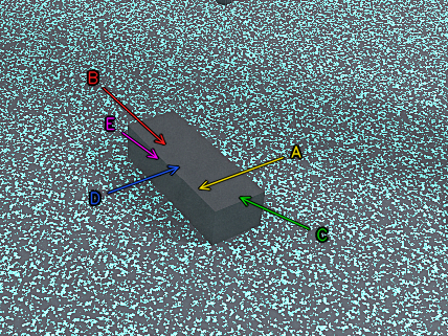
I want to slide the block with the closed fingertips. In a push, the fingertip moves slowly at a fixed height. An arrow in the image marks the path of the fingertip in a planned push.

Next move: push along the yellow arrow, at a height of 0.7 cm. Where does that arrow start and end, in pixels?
From (283, 157) to (200, 188)

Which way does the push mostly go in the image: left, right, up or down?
left

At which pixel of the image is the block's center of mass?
(191, 173)

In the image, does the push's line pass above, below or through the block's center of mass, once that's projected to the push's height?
Below it

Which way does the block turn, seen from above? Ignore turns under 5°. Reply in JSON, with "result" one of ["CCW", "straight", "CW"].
{"result": "CW"}
